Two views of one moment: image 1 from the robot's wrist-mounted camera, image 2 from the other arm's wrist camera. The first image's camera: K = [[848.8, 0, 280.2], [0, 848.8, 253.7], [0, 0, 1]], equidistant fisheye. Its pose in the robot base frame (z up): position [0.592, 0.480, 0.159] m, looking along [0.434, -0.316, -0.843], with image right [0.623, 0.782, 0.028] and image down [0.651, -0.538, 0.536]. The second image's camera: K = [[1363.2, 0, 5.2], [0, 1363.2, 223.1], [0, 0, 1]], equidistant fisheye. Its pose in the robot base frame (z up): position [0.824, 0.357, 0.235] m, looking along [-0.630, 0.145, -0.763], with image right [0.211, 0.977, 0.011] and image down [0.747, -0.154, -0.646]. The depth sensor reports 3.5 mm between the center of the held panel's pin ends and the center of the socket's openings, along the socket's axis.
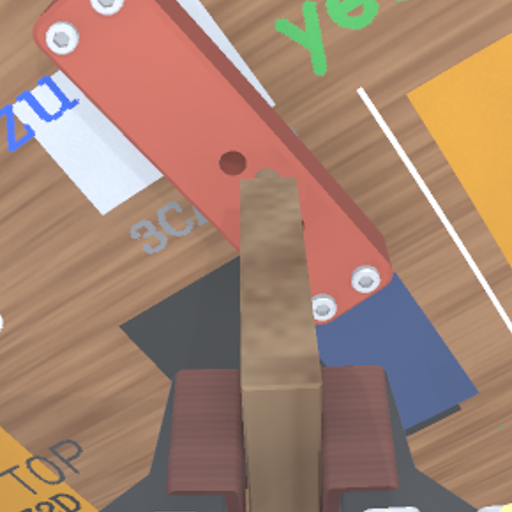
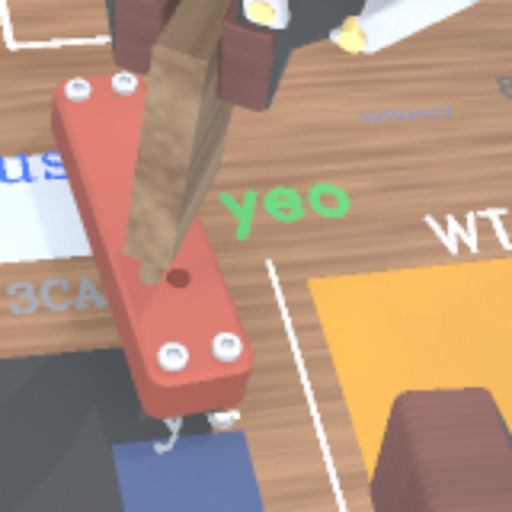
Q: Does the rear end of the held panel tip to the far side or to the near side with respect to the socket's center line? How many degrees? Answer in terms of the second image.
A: Far side, 0.4°
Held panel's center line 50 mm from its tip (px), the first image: (278, 391)

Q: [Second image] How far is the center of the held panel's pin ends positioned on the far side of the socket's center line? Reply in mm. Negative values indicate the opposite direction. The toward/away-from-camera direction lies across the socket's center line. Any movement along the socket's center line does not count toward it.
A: -3.6

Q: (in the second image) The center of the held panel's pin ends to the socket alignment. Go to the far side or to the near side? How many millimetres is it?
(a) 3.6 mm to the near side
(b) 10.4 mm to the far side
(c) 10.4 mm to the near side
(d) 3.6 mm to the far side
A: d
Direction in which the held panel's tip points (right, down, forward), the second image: [-0.03, 0.65, 0.76]
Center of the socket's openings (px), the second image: (166, 245)
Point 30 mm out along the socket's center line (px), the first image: (264, 282)

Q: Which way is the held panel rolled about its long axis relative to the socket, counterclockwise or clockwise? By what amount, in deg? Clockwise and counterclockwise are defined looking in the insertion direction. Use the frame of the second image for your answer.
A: Clockwise, 37.6°

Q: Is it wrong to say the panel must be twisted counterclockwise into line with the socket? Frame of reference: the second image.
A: No
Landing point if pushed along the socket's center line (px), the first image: (268, 211)
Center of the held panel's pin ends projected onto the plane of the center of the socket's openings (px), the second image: (164, 258)
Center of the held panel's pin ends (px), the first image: (268, 220)
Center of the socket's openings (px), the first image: (262, 195)
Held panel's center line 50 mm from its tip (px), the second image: (197, 71)
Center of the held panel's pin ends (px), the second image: (166, 247)

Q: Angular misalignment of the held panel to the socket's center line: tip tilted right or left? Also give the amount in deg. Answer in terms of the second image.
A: Left, 0.9°
